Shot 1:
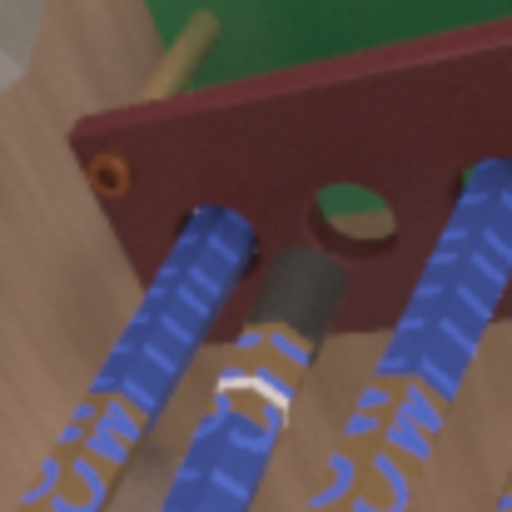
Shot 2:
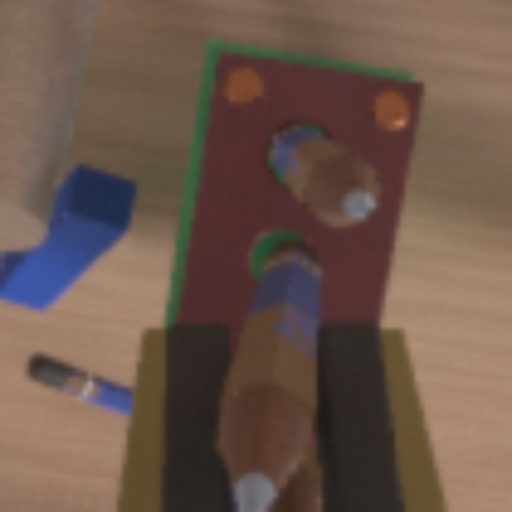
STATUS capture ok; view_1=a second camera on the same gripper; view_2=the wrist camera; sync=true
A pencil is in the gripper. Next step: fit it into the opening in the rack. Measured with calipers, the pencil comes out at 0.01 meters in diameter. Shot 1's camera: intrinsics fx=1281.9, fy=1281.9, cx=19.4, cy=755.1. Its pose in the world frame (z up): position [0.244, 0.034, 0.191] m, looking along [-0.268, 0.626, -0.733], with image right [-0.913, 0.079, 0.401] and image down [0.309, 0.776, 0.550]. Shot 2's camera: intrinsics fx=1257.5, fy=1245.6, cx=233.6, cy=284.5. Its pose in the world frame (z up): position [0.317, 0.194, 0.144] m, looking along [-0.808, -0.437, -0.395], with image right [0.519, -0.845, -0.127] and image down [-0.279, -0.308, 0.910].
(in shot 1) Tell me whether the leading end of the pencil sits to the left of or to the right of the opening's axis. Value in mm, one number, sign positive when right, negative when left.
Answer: -1.4

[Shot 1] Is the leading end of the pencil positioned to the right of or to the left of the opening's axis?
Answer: Left

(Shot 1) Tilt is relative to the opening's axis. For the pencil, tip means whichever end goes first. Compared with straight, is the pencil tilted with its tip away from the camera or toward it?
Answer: It's tilted with its tip toward the camera.

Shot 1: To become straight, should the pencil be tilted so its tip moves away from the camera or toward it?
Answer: It should be tilted so its tip moves away from the camera.

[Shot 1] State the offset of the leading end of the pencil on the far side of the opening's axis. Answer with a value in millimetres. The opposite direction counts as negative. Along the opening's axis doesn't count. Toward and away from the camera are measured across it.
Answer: -0.3

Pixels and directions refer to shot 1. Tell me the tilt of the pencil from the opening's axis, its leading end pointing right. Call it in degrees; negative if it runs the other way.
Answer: -4

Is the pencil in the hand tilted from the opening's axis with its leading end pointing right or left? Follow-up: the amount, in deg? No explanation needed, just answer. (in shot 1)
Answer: Left, 4°
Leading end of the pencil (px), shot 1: [311, 271]
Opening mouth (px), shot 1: [348, 226]
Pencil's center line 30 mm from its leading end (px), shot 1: [228, 459]
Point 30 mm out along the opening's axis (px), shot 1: [259, 392]
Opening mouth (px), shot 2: [282, 262]
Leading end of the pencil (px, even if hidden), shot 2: [293, 266]
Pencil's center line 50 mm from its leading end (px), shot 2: [284, 319]
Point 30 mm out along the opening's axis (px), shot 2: [292, 289]
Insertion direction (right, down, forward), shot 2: [-0.01, -0.16, 0.99]
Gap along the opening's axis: 9.8 mm
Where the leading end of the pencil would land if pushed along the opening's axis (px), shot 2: [289, 258]
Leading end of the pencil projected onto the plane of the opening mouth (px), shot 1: [339, 220]

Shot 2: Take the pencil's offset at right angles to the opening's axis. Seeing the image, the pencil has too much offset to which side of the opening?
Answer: The right

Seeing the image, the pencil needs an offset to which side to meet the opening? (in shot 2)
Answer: The left
